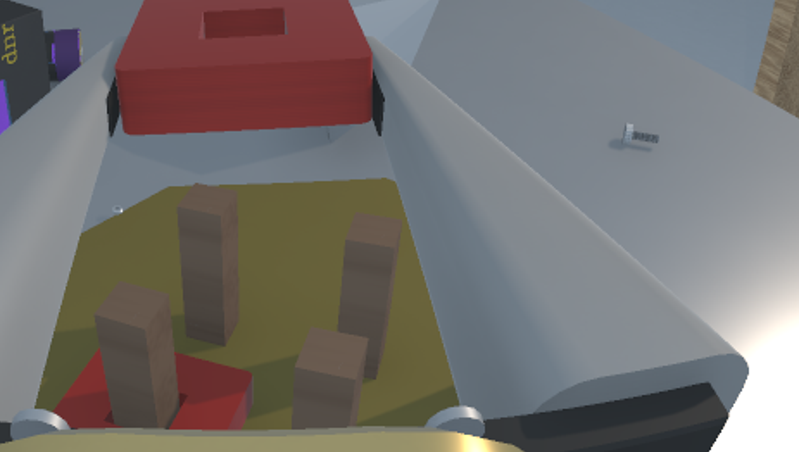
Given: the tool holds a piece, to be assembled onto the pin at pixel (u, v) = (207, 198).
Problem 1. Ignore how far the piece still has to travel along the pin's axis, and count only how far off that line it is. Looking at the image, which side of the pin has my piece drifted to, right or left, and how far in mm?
Right, 11 mm
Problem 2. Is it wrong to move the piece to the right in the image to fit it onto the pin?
Yes
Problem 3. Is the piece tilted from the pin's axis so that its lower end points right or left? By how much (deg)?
right, 3°
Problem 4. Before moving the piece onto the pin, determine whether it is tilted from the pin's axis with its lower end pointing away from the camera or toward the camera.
toward
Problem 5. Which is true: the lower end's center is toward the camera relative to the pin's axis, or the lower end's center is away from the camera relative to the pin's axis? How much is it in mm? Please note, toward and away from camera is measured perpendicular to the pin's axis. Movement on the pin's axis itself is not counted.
toward, 42 mm
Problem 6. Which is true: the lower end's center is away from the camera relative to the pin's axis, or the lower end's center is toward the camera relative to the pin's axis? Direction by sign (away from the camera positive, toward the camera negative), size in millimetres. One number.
-42
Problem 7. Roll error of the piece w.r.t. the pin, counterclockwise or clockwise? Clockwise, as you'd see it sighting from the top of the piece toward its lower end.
counterclockwise
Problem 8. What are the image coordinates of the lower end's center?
x=246, y=81
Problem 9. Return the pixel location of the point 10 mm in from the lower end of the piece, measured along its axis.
x=244, y=40
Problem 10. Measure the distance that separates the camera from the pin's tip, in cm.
23.8 cm
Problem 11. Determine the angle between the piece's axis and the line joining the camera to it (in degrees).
67°
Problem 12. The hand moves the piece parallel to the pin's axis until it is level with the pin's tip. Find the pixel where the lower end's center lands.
x=247, y=282
